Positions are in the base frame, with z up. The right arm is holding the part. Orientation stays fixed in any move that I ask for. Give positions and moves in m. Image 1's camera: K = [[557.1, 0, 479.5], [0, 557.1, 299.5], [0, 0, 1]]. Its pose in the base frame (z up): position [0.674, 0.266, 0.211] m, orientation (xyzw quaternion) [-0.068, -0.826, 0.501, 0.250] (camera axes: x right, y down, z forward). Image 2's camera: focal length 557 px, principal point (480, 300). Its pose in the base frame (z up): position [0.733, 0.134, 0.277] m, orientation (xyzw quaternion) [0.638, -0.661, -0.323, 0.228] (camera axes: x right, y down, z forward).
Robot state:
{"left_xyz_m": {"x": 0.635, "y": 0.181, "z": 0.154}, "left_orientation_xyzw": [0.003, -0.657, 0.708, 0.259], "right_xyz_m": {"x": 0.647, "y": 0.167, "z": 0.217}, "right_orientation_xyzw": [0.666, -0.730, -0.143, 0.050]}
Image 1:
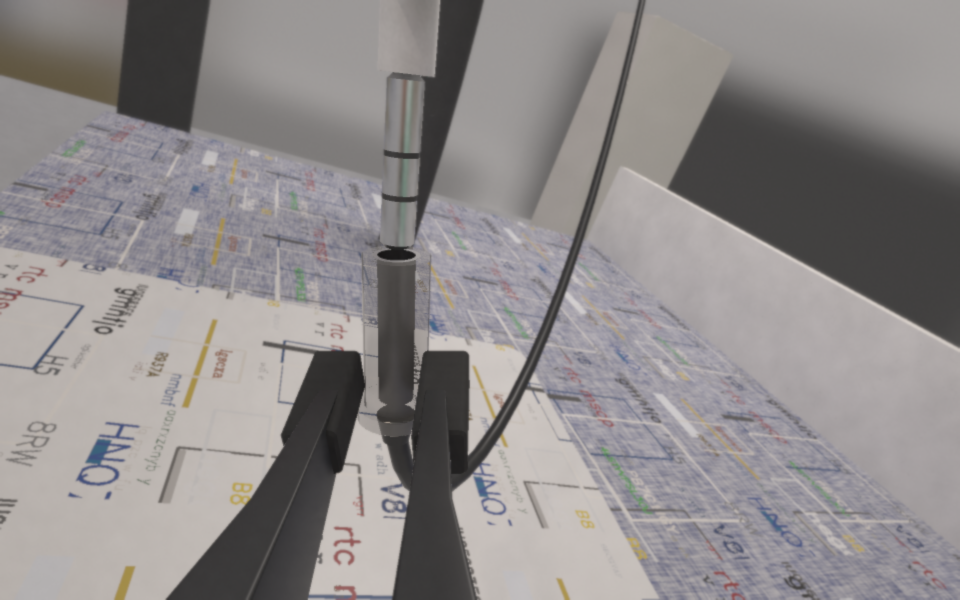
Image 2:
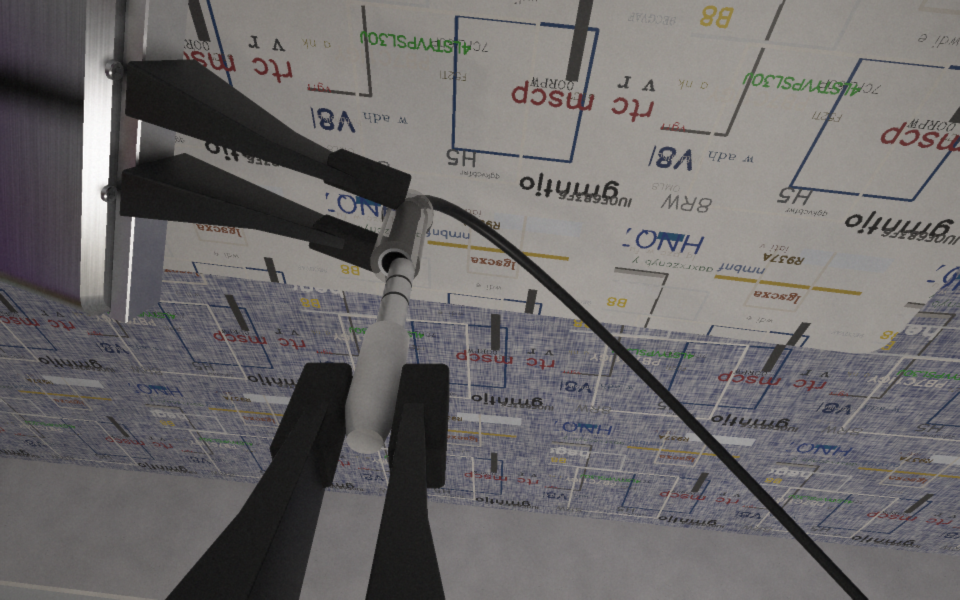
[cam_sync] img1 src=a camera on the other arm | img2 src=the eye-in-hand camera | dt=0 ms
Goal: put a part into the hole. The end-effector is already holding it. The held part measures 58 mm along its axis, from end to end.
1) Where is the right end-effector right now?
{"x": 0.647, "y": 0.167, "z": 0.217}

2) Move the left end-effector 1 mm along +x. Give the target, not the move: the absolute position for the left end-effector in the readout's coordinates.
{"x": 0.636, "y": 0.181, "z": 0.154}

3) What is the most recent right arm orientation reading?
[0.666, -0.730, -0.143, 0.050]
